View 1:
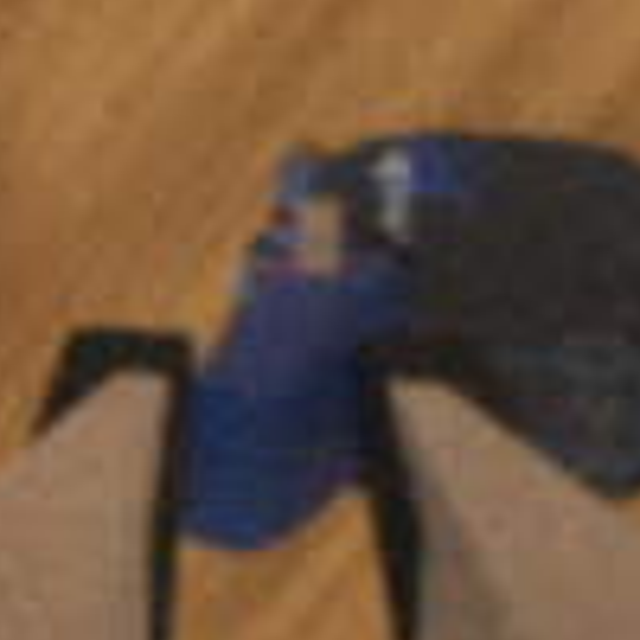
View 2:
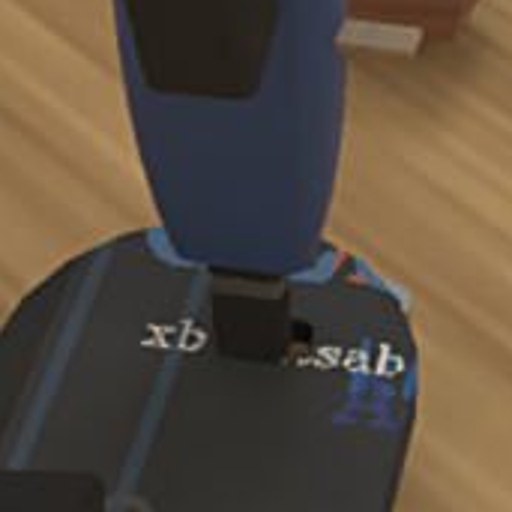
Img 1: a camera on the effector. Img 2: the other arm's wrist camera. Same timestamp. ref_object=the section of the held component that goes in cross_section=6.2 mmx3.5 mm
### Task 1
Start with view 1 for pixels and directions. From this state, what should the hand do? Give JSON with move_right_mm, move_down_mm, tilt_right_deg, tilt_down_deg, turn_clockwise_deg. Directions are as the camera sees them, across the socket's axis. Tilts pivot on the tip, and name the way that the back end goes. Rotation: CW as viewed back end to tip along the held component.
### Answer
{"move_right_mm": -1.7, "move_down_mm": -0.9, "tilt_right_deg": 9, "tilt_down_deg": 1, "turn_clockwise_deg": -1}
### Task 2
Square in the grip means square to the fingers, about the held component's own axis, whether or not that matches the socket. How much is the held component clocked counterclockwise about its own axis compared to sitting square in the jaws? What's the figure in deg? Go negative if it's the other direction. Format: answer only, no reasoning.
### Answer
-1
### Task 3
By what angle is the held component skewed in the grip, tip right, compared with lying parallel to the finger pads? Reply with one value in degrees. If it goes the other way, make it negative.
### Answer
17
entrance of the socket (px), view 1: [377, 272]
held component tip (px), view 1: [394, 283]
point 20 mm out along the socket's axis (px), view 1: [364, 330]
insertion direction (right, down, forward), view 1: [0.13, -0.20, 0.97]
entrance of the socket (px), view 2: [268, 336]
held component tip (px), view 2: [253, 347]
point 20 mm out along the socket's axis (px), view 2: [245, 168]
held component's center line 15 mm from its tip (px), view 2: [244, 205]
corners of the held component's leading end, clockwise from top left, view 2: [224, 329], [294, 339], [284, 366], [212, 355]
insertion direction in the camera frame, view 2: [-0.01, 0.66, 0.75]
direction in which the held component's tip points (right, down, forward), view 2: [-0.04, 0.77, 0.64]
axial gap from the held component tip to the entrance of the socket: 0 mm
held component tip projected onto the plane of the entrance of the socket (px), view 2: [254, 351]
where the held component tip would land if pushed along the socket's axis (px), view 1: [395, 282]
